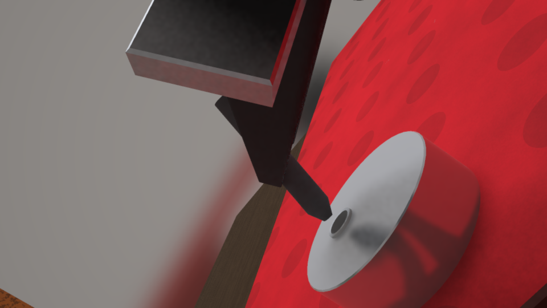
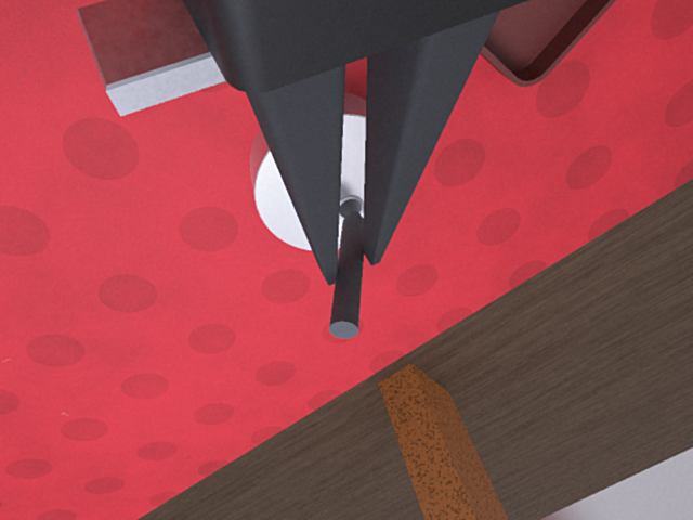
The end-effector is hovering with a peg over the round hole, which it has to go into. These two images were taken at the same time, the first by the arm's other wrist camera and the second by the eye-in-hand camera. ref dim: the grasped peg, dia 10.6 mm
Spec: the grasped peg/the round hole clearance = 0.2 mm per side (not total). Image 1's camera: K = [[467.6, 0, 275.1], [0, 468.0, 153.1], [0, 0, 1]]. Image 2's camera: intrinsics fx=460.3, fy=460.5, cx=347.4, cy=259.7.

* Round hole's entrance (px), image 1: (339, 221)
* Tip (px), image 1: (328, 217)
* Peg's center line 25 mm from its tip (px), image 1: (287, 169)
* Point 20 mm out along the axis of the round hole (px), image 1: (298, 194)
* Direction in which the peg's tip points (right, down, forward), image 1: [0.65, 0.76, -0.04]
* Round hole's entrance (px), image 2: (350, 209)
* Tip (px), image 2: (355, 214)
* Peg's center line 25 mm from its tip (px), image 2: (351, 253)
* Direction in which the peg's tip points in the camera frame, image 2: [0.08, -0.72, 0.69]
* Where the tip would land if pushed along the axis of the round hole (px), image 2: (352, 208)
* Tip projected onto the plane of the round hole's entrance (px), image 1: (337, 224)
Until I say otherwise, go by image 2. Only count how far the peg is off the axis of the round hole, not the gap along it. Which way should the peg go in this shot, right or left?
It should go left.
